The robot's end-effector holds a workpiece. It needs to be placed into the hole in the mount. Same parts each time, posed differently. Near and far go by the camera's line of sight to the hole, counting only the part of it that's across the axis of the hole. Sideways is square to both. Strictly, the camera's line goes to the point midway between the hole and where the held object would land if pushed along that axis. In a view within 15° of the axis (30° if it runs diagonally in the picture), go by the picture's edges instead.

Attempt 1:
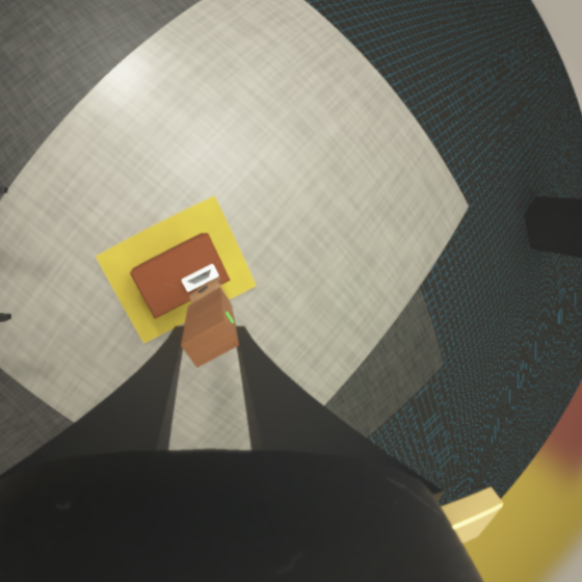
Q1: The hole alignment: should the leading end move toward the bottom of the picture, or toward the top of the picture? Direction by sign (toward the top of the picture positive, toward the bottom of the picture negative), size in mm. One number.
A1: 0
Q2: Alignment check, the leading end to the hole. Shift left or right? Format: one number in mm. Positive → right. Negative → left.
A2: -2

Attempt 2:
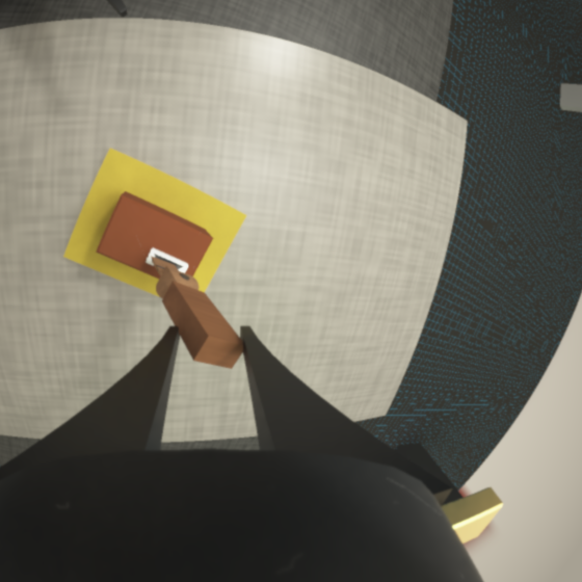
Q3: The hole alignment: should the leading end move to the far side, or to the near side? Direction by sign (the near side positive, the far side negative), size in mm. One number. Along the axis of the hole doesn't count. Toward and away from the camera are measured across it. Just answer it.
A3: -2
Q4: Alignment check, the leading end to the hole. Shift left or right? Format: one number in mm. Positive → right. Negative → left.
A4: 3

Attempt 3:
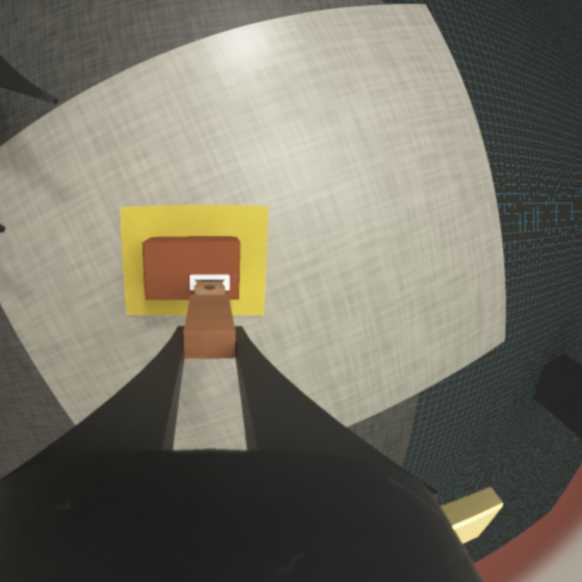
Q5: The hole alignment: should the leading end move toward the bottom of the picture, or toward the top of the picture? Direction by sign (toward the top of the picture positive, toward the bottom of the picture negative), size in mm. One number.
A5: 0
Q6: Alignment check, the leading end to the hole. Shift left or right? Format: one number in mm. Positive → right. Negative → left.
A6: 0

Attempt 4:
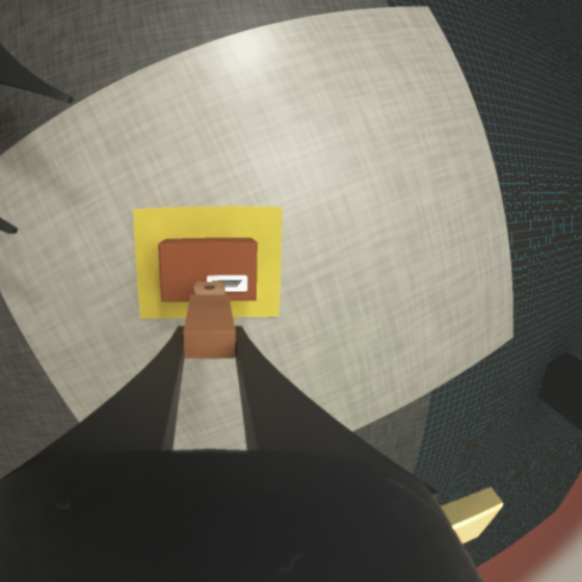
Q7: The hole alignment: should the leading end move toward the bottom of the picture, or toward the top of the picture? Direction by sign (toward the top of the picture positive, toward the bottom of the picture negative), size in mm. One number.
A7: 0
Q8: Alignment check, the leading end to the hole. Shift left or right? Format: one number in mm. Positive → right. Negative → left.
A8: 11

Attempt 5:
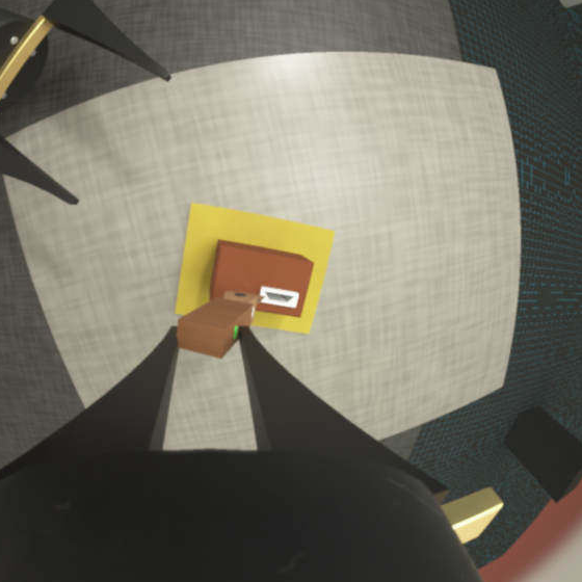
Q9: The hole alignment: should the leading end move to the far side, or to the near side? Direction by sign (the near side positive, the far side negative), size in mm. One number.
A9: -10
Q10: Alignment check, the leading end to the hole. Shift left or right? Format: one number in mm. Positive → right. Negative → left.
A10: 14

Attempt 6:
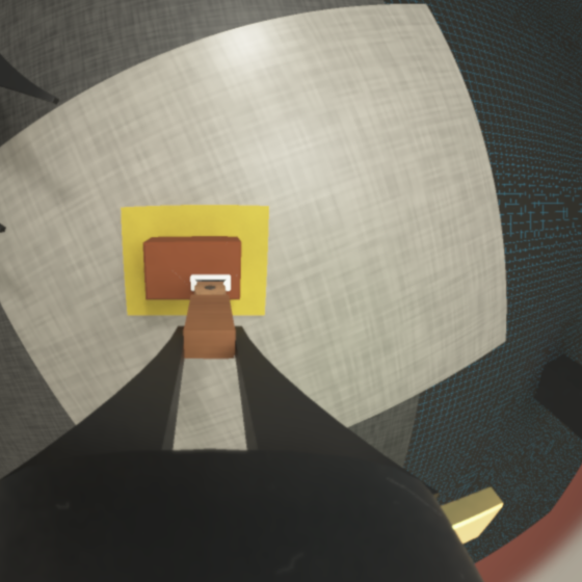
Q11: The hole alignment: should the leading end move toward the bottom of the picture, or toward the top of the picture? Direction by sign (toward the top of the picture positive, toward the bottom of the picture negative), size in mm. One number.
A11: 0
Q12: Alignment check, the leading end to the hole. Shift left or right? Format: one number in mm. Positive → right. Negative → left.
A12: 0

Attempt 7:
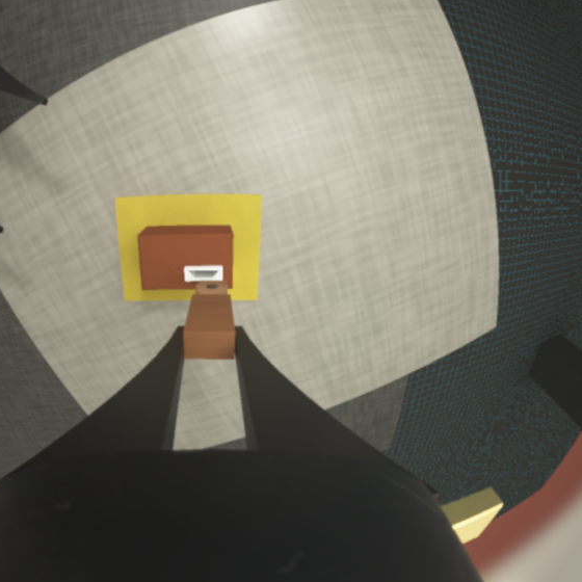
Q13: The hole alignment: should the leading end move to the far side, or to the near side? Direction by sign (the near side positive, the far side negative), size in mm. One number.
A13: 2
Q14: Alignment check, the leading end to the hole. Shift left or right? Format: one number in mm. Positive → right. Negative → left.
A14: -6

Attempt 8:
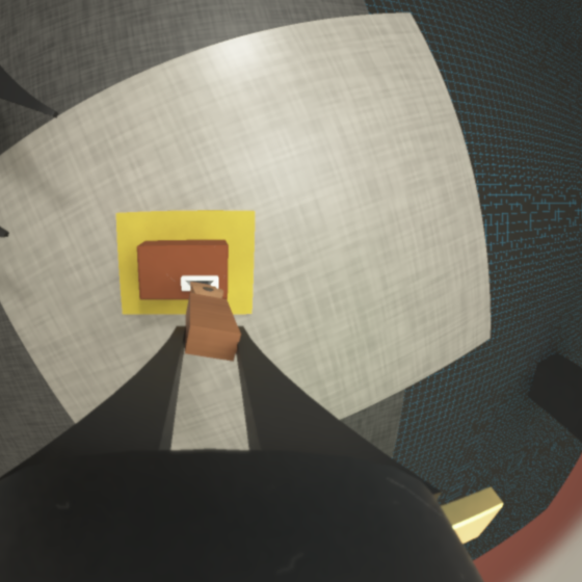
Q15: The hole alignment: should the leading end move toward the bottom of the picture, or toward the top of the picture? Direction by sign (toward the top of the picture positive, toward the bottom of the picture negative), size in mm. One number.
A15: -3
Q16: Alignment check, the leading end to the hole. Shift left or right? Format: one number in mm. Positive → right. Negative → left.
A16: -2
